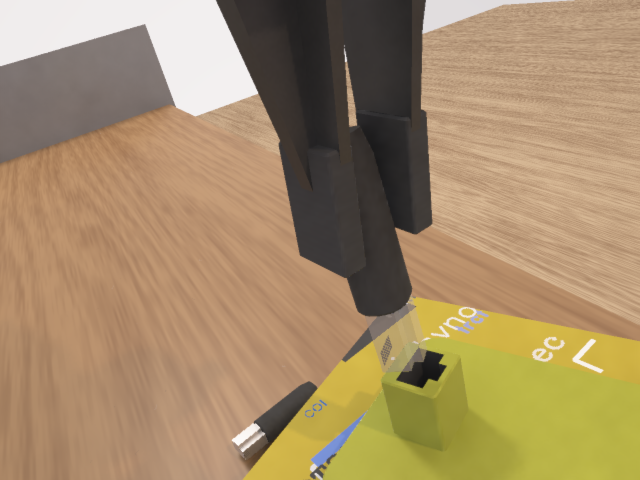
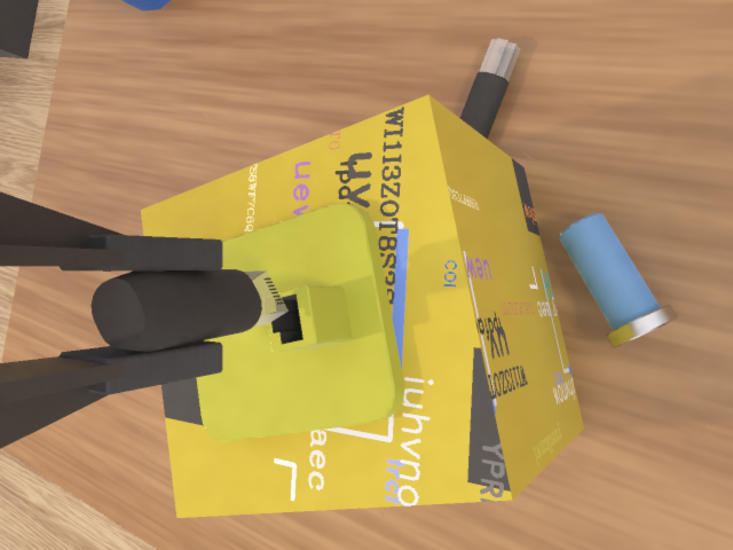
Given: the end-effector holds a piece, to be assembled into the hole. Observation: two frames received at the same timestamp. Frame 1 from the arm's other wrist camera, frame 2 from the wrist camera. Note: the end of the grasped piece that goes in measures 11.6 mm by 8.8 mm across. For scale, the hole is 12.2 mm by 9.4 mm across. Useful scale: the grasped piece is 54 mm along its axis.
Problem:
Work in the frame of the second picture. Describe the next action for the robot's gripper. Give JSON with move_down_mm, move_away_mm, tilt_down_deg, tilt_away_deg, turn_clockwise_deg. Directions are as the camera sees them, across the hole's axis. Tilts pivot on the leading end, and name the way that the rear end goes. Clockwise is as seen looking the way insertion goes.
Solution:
{"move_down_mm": 5.6, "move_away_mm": -0.7, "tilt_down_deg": -4, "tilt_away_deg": 10, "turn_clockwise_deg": 18}
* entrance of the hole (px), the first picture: [420, 367]
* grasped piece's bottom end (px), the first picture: [402, 357]
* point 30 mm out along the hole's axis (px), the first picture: [399, 265]
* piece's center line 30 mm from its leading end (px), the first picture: [366, 239]
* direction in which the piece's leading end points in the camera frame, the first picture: [0.30, 0.91, 0.28]
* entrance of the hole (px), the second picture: [288, 319]
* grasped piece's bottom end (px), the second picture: [268, 297]
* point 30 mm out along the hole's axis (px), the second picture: [207, 321]
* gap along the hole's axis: 8 mm
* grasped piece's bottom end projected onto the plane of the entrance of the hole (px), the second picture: [286, 297]
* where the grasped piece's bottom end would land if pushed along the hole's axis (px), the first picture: [408, 382]
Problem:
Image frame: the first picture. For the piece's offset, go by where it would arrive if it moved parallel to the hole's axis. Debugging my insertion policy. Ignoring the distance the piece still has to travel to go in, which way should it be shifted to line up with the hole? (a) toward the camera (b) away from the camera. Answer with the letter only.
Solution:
b
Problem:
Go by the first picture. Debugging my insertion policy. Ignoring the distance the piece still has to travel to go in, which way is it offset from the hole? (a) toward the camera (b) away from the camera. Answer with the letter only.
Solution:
a
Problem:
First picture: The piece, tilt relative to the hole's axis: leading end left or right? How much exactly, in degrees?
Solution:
right, 4°
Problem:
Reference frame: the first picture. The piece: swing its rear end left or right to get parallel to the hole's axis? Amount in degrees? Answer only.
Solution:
right, 4°
